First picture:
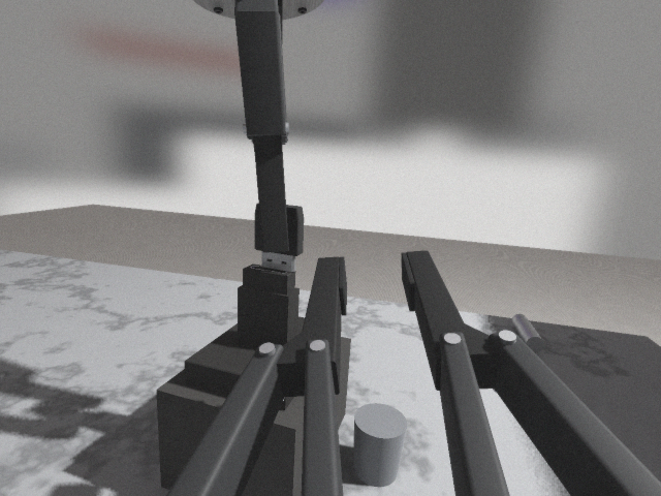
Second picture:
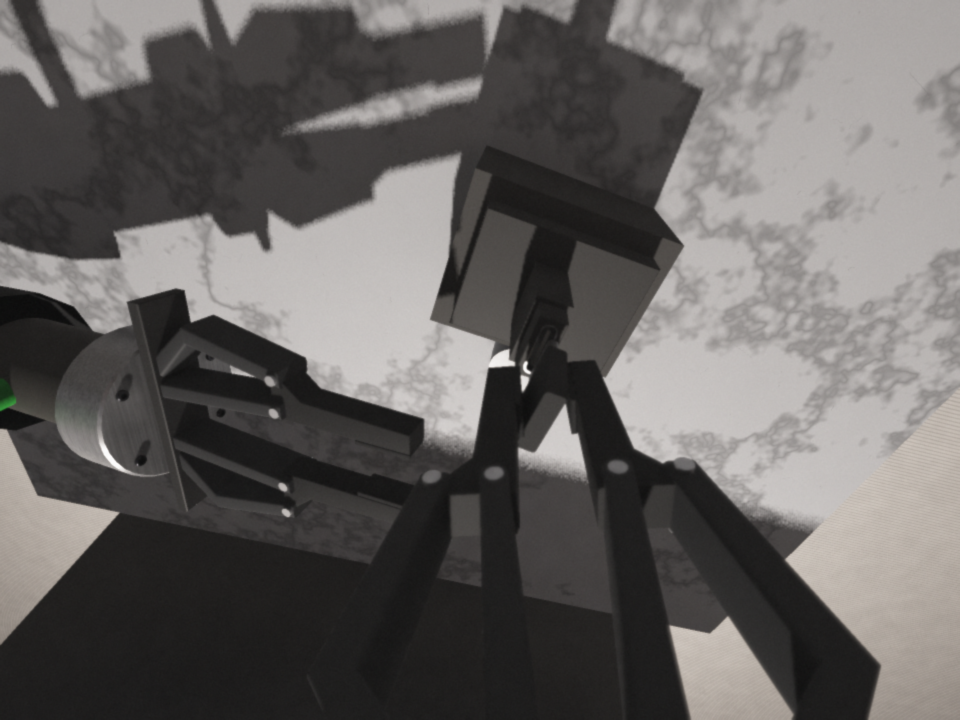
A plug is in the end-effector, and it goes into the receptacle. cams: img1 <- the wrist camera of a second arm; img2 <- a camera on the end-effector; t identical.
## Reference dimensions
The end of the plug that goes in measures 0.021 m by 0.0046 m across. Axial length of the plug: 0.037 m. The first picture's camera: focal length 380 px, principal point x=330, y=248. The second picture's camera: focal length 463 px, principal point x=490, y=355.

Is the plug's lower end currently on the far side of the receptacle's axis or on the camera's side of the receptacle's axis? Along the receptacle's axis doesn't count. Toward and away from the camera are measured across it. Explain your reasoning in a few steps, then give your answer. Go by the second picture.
The second picture: tip at x=543, y=361, receptacle at x=540, y=350
The first picture: tip at x=278, y=268, receptacle at x=269, y=269
Let g be the gap along the axis, d the offset away from the second picture's camera, and s the offset to the right in the second picture
s ≈ 0.9 mm
In the second picture it looks 4.5 mm out along the axis: 0.53 g + 0.85 d = 4.5
In the first picture it looks 0.5 mm out along the axis: 0.96 g - 0.01 d + 0.29 s = 0.5
Solving: g = 0.3 mm, d = 5.1 mm
Answer: far side
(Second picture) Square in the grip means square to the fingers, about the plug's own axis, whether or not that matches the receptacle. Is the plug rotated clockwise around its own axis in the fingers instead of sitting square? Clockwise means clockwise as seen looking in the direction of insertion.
yes
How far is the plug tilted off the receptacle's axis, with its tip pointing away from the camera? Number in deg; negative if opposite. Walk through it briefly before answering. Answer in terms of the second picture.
Tip at x=543, y=361
30 mm back along its center line: x=540, y=410
If it were straight, that would be at x=545, y=411
The difference has a component of 1.2 px towards the camera
At about 2.34 px/mm, that's 1.2 / 2.34 = 0.5 mm
Its back end leans asin(0.5 / 30) = 1° that way, so its tip points away from the camera
Answer: 1
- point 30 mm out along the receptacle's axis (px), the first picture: x=270, y=217
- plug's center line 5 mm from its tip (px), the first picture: x=278, y=260
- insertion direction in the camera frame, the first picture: [-0.06, 0.97, 0.23]
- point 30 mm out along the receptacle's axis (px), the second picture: x=542, y=399
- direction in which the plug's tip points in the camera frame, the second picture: [0.12, -0.53, 0.84]
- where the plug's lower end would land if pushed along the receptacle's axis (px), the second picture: x=543, y=361
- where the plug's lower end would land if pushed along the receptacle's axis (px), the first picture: x=278, y=269
